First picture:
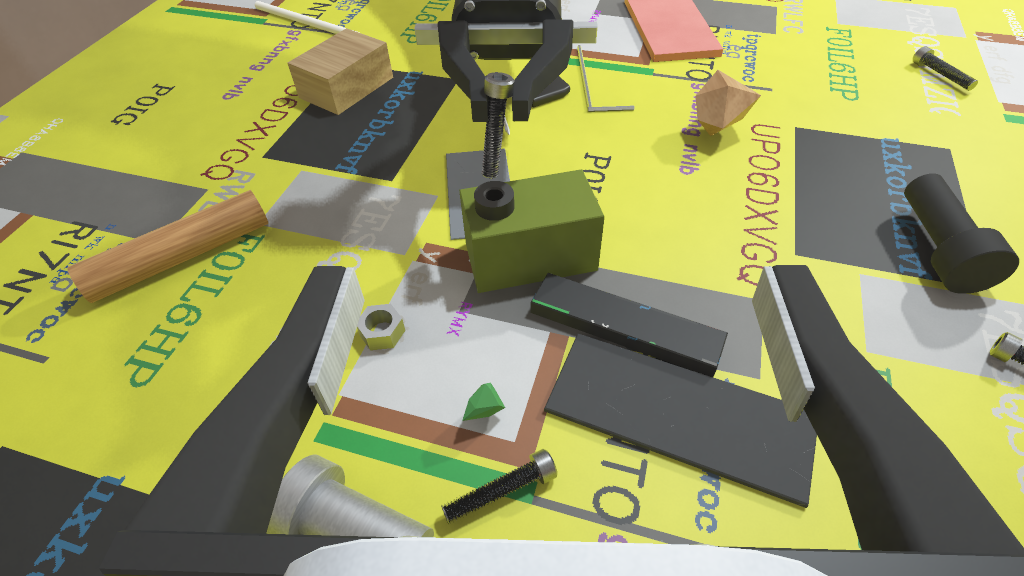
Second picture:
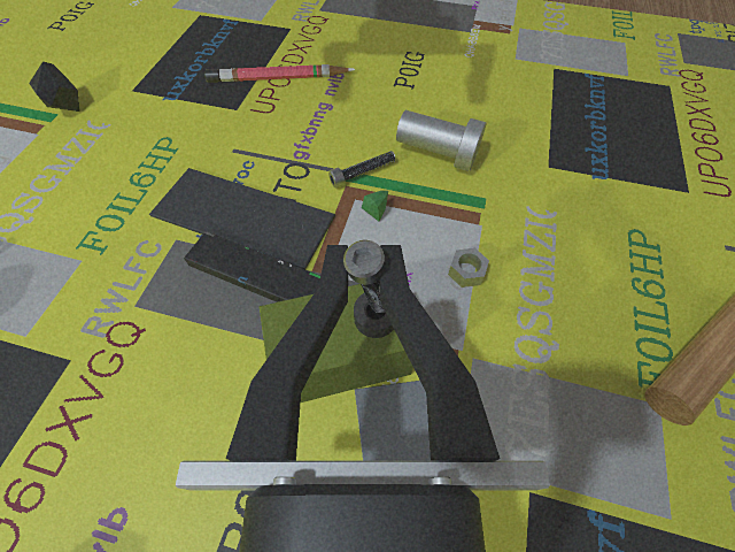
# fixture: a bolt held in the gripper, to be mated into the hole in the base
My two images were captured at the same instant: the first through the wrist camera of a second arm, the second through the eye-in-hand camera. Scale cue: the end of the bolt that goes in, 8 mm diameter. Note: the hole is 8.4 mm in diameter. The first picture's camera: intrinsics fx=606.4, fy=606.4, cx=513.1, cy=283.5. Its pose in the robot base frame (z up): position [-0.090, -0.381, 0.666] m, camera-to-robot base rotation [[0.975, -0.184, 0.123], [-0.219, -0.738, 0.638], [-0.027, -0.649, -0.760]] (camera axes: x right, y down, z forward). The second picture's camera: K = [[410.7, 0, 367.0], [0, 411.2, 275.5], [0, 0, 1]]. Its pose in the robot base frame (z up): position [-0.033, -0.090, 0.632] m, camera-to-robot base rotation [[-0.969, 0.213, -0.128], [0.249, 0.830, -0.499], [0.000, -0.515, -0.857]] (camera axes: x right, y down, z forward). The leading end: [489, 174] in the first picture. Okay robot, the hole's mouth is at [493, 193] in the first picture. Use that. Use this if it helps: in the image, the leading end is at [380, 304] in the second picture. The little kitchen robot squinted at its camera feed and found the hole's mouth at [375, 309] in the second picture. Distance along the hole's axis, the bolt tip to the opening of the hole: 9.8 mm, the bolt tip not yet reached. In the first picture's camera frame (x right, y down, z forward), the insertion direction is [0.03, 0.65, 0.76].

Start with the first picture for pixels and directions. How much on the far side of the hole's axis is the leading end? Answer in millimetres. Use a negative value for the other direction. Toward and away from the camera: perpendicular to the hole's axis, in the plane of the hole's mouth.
2.5
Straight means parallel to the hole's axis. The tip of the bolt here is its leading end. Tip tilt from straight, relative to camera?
9° toward the camera.
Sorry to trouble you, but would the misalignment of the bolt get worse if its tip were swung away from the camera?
No
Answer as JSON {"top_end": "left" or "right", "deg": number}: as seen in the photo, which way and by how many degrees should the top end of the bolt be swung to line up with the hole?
{"top_end": "left", "deg": 9}
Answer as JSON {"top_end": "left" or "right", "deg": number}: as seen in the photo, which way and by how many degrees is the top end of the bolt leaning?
{"top_end": "right", "deg": 9}
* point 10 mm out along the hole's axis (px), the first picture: [492, 177]
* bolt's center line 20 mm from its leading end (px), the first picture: [493, 134]
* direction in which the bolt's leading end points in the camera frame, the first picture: [-0.12, 0.76, 0.64]
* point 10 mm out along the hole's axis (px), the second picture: [376, 298]
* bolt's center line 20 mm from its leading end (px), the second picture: [374, 287]
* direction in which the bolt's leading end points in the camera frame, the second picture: [0.14, 0.36, 0.92]
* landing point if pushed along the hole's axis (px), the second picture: [379, 314]
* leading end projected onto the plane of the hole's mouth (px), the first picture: [490, 190]
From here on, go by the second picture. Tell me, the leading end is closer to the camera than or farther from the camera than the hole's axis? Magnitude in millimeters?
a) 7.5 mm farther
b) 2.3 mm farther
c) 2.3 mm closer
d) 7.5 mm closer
c
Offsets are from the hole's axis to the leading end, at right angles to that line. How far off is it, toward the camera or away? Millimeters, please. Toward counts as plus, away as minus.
+2.3 mm
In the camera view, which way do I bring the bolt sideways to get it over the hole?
To the left
